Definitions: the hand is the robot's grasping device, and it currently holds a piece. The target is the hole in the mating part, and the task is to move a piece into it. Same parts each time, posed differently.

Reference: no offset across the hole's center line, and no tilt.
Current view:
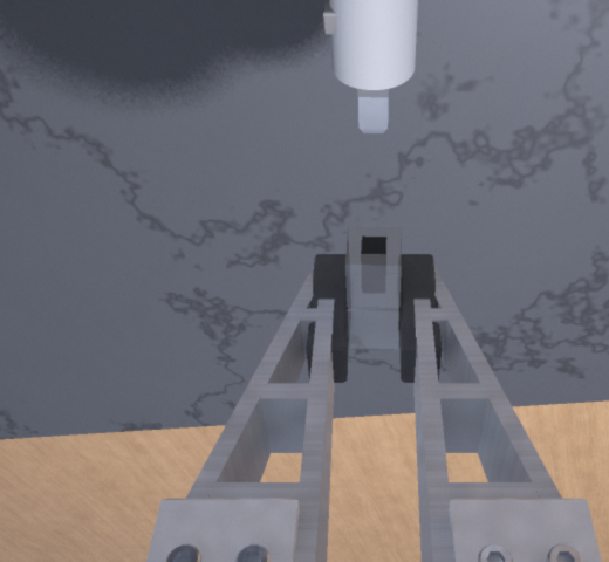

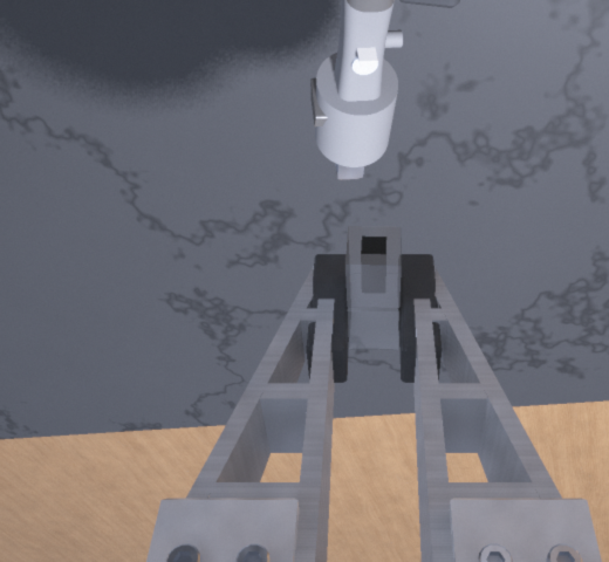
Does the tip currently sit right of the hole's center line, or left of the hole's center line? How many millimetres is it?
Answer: 4.0 mm left

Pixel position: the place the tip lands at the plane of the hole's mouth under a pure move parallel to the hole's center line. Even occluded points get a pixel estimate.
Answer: [350, 223]

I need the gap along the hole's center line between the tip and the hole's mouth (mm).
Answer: 11.1

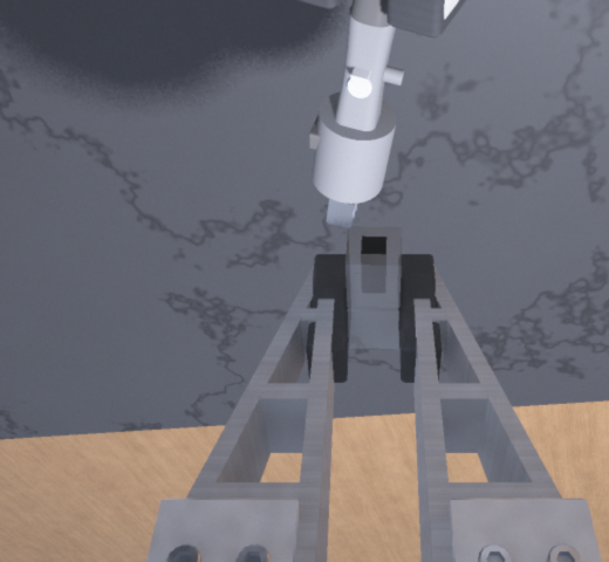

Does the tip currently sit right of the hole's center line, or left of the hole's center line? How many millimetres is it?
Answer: 5.4 mm left

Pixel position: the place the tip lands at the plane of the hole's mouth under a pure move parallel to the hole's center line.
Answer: [341, 242]

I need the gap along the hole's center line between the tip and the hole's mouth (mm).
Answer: 4.7

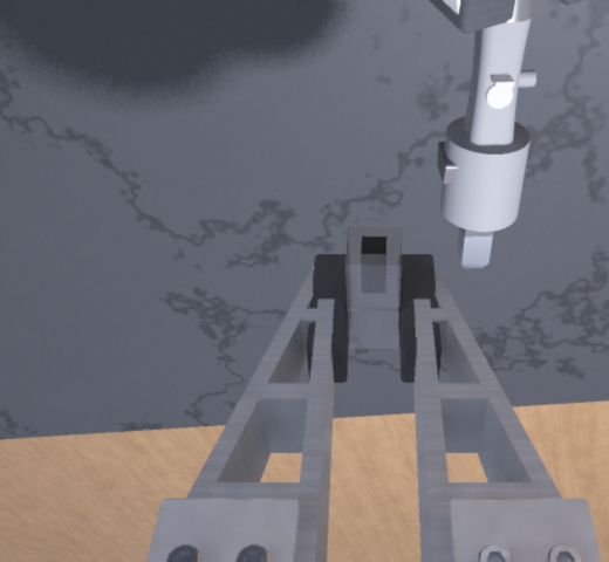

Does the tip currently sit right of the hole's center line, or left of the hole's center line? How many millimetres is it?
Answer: 15.6 mm right

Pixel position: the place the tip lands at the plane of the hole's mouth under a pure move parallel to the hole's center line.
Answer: [467, 290]

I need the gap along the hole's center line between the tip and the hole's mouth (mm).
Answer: 6.3

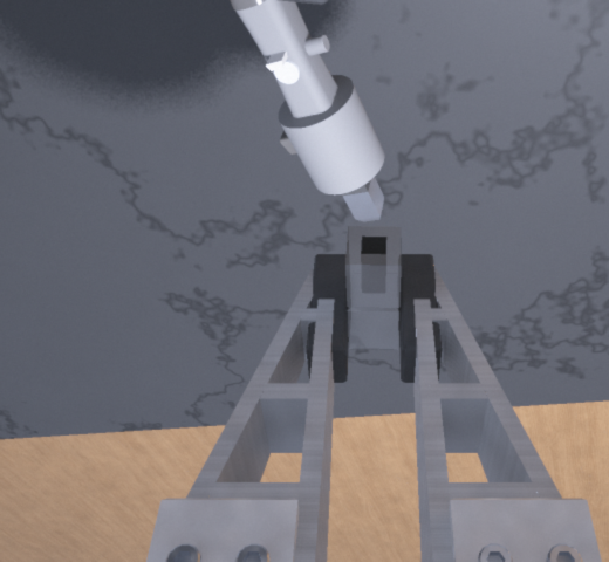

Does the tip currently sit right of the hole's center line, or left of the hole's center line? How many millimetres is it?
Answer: 0.1 mm left

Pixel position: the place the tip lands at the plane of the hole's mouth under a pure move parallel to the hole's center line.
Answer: [373, 259]

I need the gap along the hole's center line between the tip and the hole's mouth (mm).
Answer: 9.9

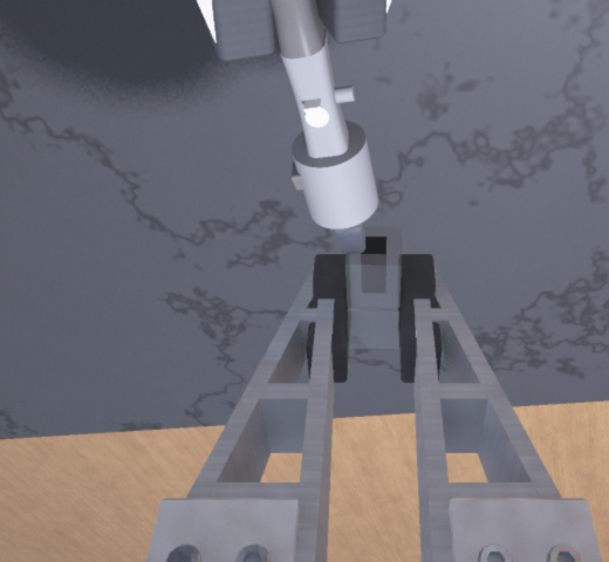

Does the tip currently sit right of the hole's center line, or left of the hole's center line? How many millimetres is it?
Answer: 3.2 mm left

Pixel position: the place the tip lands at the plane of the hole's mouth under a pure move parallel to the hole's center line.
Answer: [354, 249]

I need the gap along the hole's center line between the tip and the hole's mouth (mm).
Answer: 0.4

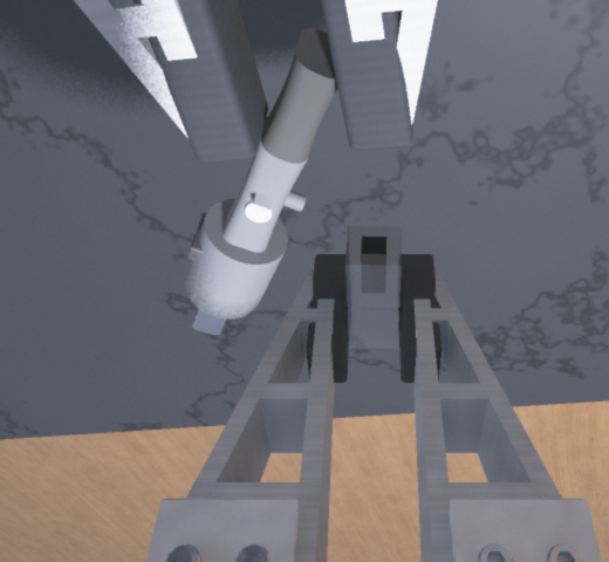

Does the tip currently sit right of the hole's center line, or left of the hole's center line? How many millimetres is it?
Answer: 27.5 mm left

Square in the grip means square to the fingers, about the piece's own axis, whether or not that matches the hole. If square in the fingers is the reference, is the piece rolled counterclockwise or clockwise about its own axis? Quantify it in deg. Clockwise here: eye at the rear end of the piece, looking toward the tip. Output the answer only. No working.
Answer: 0°

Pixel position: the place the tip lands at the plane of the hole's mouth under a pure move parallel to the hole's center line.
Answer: [207, 328]

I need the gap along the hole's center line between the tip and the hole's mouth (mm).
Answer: 0.7

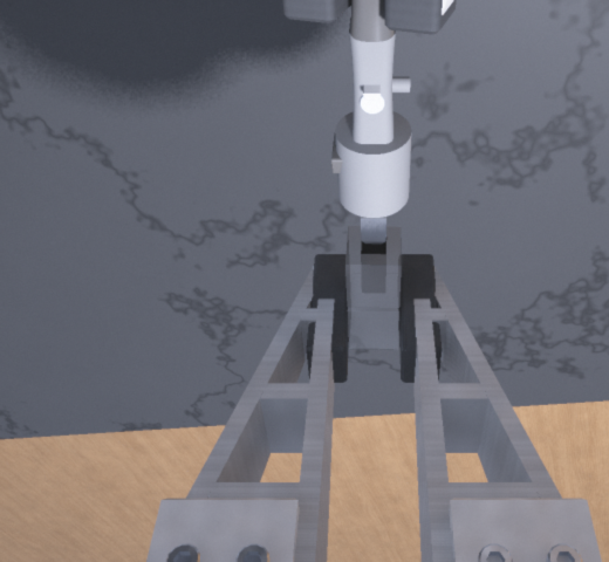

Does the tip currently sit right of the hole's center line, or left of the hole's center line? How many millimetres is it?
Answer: 0.0 mm

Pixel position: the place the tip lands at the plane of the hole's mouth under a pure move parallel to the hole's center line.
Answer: [374, 245]

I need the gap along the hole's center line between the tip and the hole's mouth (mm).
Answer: 1.6
